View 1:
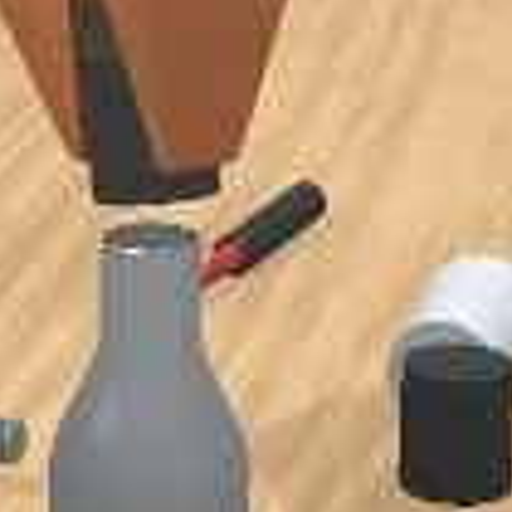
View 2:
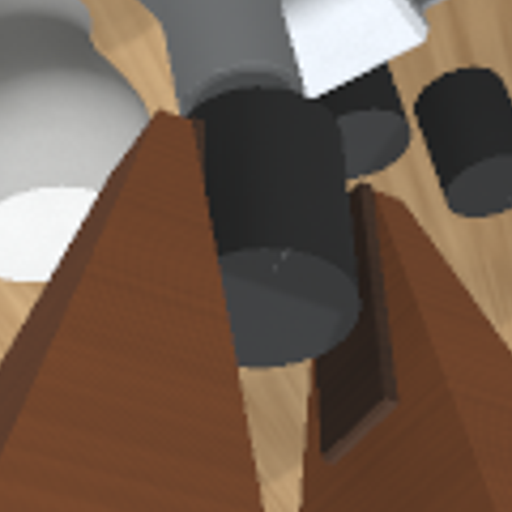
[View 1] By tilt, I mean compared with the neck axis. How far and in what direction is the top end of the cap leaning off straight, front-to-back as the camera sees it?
9° away from the camera
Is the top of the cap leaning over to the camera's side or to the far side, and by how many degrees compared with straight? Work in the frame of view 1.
To the far side, 9 degrees.
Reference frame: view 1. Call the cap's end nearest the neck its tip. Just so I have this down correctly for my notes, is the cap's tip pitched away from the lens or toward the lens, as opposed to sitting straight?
Toward
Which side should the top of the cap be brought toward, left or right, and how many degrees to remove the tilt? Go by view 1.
Right, 6°
